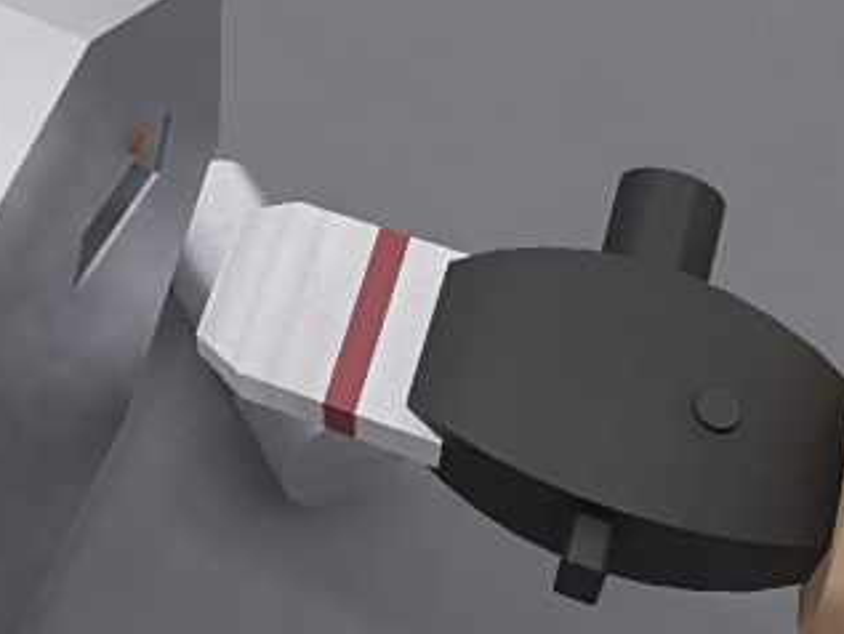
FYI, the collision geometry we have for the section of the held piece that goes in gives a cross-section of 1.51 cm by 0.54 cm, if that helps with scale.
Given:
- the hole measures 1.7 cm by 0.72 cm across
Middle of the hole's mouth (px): (123, 202)
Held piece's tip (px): (220, 281)
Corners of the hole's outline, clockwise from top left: (170, 112), (158, 173), (73, 296), (85, 234)
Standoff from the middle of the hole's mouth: 10 mm
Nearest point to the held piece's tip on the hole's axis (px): (234, 252)
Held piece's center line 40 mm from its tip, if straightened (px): (742, 523)
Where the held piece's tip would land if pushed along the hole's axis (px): (108, 230)
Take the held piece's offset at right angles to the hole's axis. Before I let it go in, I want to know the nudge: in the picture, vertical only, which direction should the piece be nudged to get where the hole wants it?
Up
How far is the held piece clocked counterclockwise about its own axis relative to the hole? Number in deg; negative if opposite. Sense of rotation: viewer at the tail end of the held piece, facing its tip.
23
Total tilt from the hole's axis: 6°
